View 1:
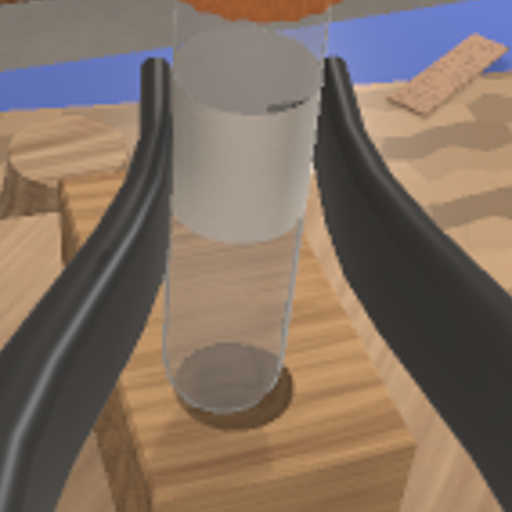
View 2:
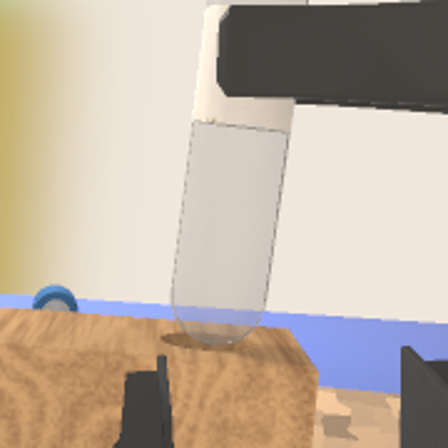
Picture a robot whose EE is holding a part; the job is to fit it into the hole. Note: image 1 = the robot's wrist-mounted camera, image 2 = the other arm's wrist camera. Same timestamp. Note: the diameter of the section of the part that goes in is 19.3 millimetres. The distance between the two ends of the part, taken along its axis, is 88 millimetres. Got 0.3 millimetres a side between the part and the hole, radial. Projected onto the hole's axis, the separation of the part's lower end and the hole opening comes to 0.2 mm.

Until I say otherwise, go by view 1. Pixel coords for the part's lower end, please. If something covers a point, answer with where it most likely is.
(219, 389)

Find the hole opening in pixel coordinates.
(233, 385)

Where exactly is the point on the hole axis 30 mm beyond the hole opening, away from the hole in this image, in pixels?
(244, 252)

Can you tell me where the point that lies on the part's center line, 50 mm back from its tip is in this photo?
(240, 159)

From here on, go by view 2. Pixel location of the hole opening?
(208, 341)

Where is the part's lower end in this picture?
(212, 343)

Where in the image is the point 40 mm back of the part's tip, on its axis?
(238, 144)

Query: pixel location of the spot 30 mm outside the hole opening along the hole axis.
(220, 194)

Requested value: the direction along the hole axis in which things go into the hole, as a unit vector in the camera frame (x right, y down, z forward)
[-0.07, 0.99, 0.15]

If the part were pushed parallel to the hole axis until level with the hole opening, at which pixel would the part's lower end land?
(212, 344)

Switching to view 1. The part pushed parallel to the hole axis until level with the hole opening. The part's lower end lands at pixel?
(219, 390)

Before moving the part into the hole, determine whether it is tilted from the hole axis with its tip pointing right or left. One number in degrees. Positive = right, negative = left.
-1

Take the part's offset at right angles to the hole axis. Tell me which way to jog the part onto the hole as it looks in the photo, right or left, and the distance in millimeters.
Right, 2.2 millimeters

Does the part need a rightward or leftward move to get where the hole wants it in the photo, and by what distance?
Rightward, 2.2 mm

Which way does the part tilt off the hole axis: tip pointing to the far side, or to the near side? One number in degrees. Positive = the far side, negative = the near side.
3

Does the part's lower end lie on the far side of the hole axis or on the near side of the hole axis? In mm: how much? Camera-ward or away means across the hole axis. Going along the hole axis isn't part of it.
Near side, 1.4 mm

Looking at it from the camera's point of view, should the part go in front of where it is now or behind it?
behind
